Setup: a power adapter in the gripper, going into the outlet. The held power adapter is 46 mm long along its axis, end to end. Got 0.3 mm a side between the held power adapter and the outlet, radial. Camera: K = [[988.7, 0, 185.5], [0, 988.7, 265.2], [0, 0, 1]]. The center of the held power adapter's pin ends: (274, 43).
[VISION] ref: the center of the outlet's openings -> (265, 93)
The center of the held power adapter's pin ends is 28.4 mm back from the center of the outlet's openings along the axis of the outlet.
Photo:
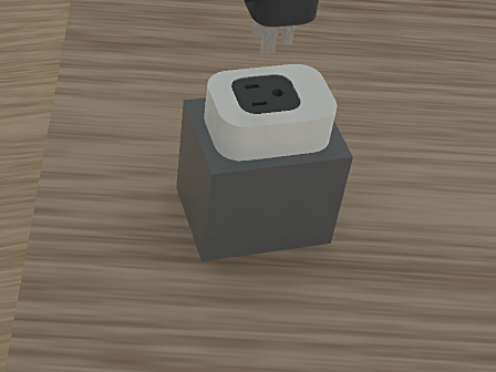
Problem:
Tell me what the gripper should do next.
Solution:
It's lined up and straight, so guide it straight in.
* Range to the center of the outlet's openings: 47.1 cm
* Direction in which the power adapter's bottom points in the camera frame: [-0.07, 0.66, 0.74]
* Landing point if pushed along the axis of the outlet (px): (266, 94)
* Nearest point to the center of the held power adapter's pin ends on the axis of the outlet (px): (273, 43)
